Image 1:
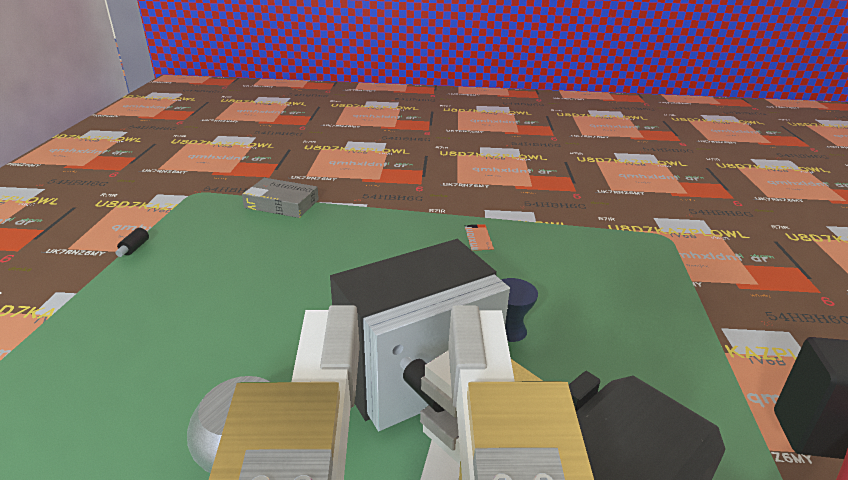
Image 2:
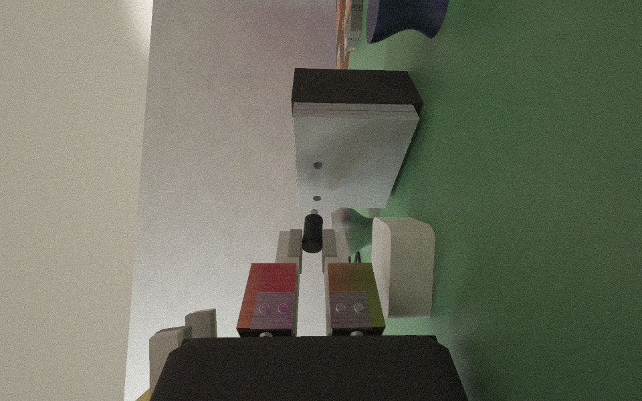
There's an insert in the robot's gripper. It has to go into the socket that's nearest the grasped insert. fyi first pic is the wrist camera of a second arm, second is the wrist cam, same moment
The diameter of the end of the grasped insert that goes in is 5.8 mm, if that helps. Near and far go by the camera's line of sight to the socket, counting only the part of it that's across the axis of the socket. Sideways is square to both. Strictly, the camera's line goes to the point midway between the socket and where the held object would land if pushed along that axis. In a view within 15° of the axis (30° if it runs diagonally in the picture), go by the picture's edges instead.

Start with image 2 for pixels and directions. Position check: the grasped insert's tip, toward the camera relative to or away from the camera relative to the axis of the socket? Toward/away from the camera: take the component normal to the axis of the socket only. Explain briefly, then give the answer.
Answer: Image 2: tip at x=314, y=211, socket at x=317, y=198
Image 1: tip at x=405, y=361, socket at x=397, y=349
Let g be the gap along the axis, d the offset away from image 2's camera, and s the offset to the right in image 2
s ≈ -2.0 mm
In image 2 it looks 9.4 mm out along the axis: 0.78 g + 0.63 d = 9.4
In image 1 it looks -0.7 mm across the axis (right is positive): -0.9 d - 0.44 s = -0.7
Solving: g = 10.6 mm, d = 1.8 mm
Answer: Away

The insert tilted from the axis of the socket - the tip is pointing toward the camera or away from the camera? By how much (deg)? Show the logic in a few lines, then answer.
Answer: Tip at x=314, y=211
20 mm back along its center line: x=312, y=234
If it were straight, that would be at x=314, y=236
The difference has a component of 1.7 px toward the camera
At about 0.79 px/mm, that's 1.7 / 0.79 = 2.2 mm
Its tail end leans asin(2.2 / 20) = 6° that way, so its tip points away from the camera
Answer: Away, 6 degrees
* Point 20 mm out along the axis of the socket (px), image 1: x=418, y=376
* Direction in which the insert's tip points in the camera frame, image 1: [-0.59, -0.39, 0.71]
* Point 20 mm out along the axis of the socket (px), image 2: x=317, y=221
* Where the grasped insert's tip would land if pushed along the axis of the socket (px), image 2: x=314, y=200
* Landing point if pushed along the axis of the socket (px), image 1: x=394, y=347
